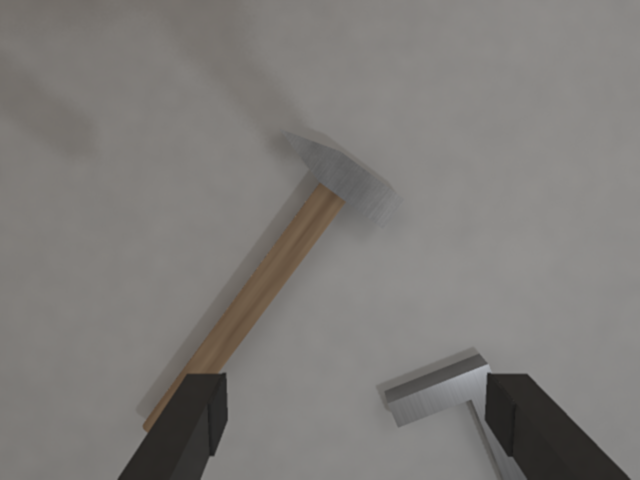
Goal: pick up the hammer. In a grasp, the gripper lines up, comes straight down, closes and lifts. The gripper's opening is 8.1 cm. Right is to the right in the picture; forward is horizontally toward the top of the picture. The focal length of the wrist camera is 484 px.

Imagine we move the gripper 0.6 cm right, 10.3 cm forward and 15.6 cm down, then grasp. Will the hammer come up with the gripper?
No

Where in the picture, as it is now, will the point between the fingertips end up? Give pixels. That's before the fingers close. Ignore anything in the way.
(350, 114)

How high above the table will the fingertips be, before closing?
1.1 cm

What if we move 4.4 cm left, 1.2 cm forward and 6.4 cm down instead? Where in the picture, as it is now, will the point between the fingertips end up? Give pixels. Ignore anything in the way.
(248, 302)

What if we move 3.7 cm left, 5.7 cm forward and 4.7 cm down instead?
(256, 204)

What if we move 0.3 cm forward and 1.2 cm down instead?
(354, 371)
